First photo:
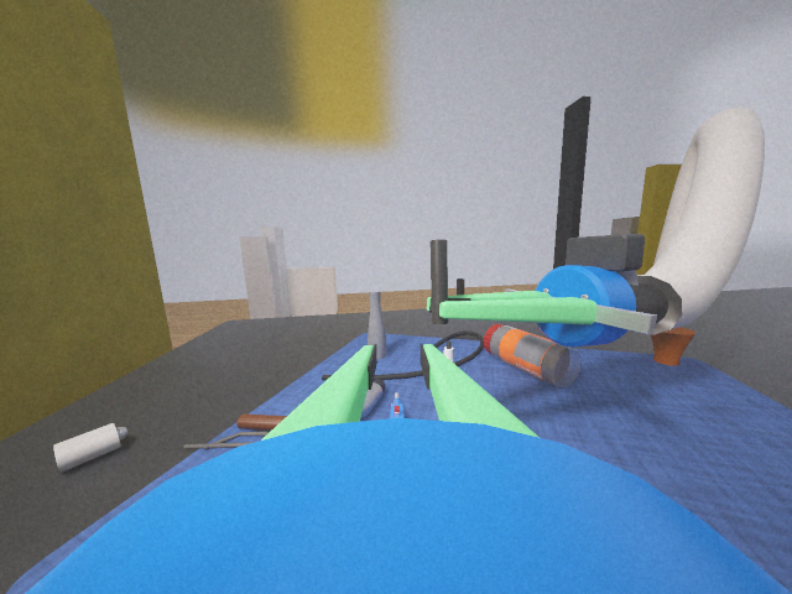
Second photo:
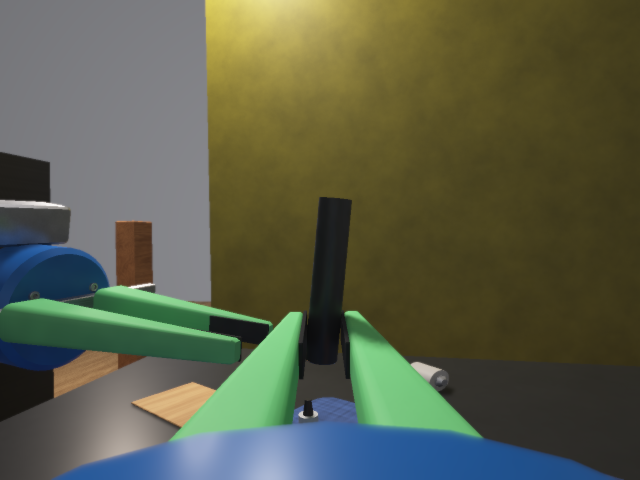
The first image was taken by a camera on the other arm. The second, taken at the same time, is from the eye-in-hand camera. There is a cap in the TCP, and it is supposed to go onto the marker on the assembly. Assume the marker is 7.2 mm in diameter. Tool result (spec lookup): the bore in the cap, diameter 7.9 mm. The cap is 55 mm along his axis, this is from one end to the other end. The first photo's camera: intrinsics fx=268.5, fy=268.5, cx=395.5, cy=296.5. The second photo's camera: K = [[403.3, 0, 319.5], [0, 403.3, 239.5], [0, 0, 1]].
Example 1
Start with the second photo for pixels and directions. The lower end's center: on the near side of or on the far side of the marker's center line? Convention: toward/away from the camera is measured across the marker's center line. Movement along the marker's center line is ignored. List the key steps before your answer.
The second photo: lower end at (320, 359), marker at (308, 399)
The first photo: lower end at (440, 323), marker at (448, 341)
Let g be the gap along the axis, d the offset away from the second photo's camera, and s the offset to the right in the second photo
s ≈ 4.6 mm
In the second photo it looks 12.5 mm out along the axis: 0.93 g + 0.37 d - 0.01 s = 12.5
In the first photo it looks -5.9 mm across the axis (right is positive): -0.85 d - 0.53 s = -5.9
Solving: g = 11.9 mm, d = 4.1 mm
Answer: far side
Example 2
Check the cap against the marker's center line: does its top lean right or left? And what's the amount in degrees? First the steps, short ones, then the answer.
Lower end at (320, 359)
50 mm back along its center line: (334, 213)
If it were straight, that would be at (318, 212)
The difference has a component of 15.9 px right
At about 2.96 px/mm, that's 15.9 / 2.96 = 5.4 mm
Its top leans asin(5.4 / 50) = 6° that way, so its lower end points left
Answer: 6° right
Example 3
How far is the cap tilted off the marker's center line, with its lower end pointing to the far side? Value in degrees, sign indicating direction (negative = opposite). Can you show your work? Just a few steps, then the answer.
If it were straight, the cap would be seen about 73° from end-on
It's seen about 71° from end-on
Its top leans 73 - 71 = 2° to the near side, so its lower end points to the far side
Answer: 2
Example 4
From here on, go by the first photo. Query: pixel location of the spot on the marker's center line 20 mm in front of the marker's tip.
(449, 312)
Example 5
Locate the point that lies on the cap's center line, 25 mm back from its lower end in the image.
(439, 285)
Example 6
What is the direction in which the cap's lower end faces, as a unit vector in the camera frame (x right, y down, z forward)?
[0.03, 1.00, 0.07]
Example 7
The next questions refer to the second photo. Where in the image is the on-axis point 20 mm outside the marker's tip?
(306, 338)
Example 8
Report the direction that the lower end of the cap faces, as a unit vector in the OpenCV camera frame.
[-0.09, 1.00, 0.04]
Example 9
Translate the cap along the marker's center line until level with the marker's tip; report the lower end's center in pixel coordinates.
(321, 394)
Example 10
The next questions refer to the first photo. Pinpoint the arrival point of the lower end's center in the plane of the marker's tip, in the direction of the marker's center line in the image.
(440, 339)
